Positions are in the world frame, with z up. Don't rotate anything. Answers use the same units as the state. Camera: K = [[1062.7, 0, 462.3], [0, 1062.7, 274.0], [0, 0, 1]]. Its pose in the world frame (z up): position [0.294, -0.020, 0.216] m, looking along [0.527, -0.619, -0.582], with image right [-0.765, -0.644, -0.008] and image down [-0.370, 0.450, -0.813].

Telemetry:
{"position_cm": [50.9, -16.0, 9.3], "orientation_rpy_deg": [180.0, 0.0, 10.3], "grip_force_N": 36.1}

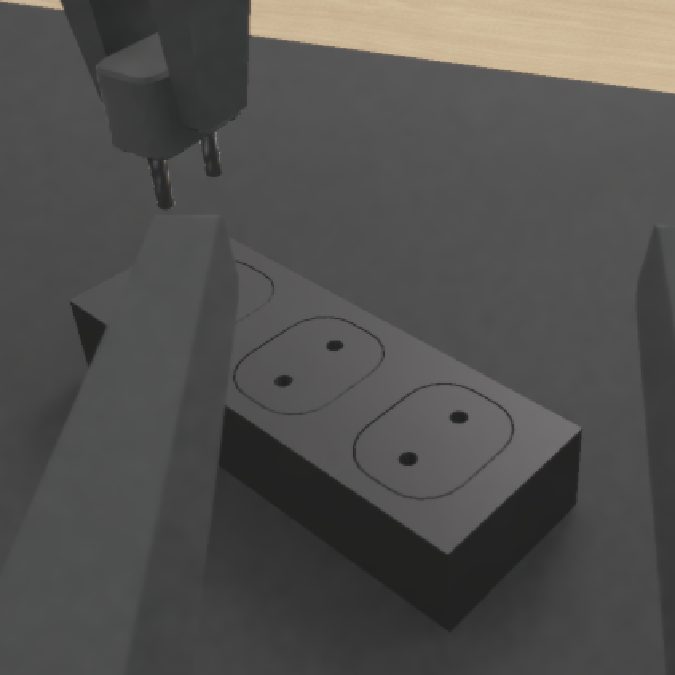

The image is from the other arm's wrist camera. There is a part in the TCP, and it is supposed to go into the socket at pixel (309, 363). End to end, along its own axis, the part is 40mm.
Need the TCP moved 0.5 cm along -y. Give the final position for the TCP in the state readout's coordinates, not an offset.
[50.9, -16.5, 9.3]
